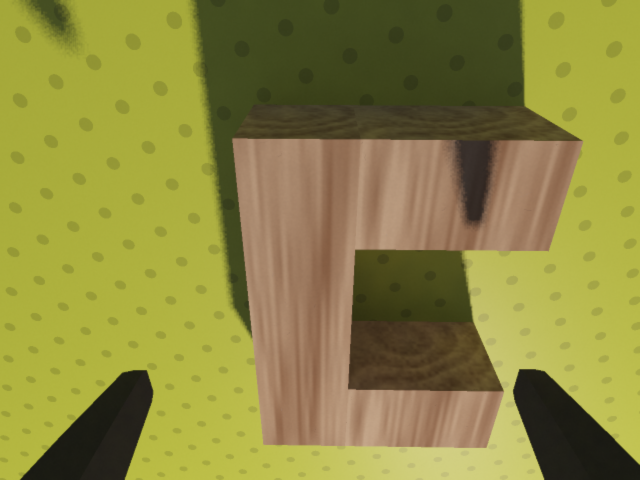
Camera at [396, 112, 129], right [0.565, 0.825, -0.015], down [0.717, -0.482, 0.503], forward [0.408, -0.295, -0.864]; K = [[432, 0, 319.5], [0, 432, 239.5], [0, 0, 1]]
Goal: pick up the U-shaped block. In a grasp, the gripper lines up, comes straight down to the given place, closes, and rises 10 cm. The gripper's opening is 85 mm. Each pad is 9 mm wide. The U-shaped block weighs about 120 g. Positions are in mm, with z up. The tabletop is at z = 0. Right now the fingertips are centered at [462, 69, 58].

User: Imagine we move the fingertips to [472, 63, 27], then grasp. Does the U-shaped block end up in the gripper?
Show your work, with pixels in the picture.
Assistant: Open fingertips: [196, 328] and [471, 326]
Their height above the table: 27 mm
Way in: clear.
The fingers overlap it by 6 mm from their tips.
Width at the pads: 29 mm
Once gripped, the pads press on it head-on.
Weight: about 120 g
Center of mass: [361, 292], 20 mm horizontally from the middle of where it's gripped
The pads can hold that.
Answer: Yes.

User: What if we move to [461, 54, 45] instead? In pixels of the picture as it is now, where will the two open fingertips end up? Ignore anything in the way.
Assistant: [125, 360] and [442, 359]

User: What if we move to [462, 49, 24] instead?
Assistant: [145, 318] and [413, 317]

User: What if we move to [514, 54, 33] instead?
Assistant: [254, 426] and [503, 426]

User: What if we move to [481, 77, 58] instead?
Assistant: [228, 413] and [576, 413]

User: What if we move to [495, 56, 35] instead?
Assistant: [221, 398] and [487, 398]
